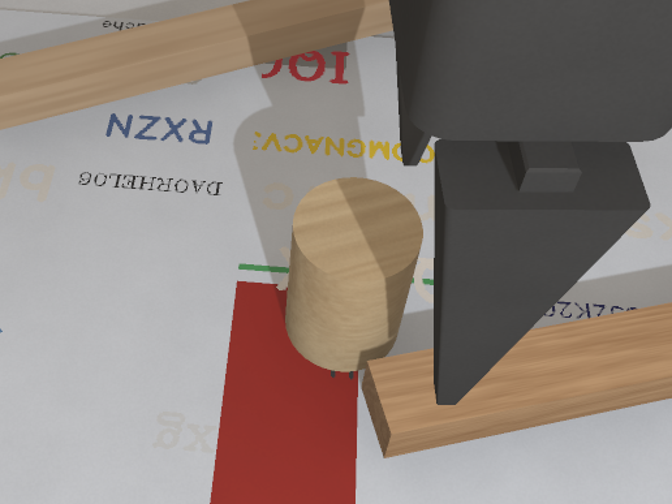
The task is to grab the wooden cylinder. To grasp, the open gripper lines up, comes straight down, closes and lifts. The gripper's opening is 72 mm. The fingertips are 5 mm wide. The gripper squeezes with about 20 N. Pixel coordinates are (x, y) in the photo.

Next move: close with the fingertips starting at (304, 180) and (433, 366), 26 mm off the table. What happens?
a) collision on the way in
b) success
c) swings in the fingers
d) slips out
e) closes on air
b
